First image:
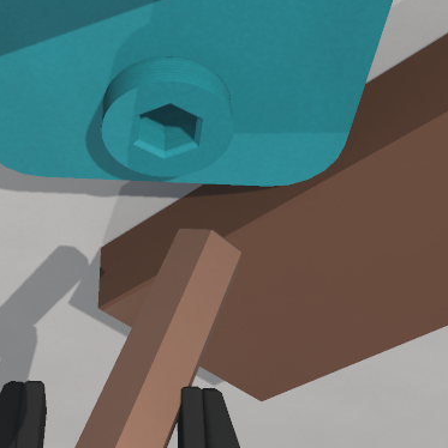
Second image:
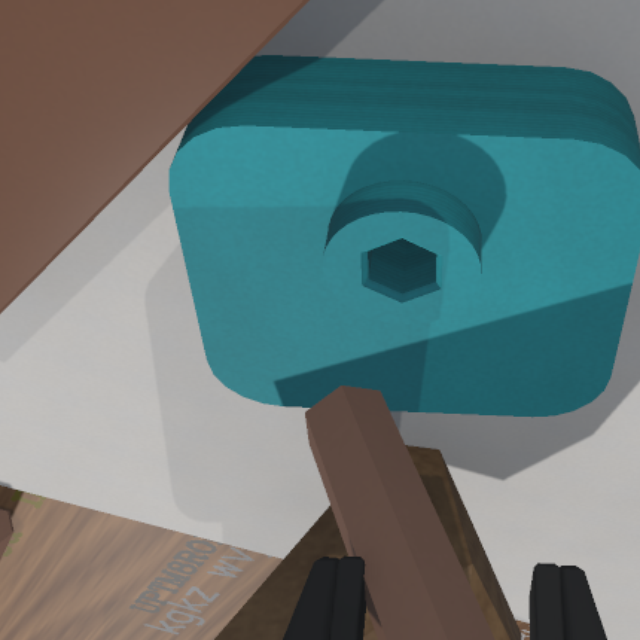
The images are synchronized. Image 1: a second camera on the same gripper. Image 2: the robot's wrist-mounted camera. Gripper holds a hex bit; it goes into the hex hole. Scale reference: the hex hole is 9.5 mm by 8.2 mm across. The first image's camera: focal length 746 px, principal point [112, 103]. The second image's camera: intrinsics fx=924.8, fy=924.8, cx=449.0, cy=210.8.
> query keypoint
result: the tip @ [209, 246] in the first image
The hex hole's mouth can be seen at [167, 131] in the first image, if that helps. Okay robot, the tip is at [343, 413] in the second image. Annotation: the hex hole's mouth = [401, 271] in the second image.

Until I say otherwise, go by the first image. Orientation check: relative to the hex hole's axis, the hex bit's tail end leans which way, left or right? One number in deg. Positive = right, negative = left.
-24
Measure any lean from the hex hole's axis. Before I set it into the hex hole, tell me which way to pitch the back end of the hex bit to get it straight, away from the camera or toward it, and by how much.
Toward the camera by 4°
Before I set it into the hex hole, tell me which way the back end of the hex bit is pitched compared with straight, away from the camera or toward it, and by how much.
Away from the camera by 4°
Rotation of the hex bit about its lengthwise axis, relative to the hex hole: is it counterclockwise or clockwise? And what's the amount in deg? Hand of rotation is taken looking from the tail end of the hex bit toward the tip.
1° counterclockwise
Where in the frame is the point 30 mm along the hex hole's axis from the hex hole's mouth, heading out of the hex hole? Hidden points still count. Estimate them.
[174, 311]
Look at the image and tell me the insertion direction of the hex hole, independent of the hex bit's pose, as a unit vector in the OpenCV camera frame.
[0.03, -0.66, 0.75]
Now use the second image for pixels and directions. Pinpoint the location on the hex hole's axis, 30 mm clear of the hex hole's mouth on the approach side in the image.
[380, 492]
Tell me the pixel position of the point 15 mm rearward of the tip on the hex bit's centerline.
[389, 527]
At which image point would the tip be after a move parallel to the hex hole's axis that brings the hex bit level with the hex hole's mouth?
[362, 271]
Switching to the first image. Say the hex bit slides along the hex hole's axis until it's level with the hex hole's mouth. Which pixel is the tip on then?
[200, 131]
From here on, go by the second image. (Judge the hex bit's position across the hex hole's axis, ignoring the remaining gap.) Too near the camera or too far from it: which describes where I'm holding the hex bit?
Too far from it.
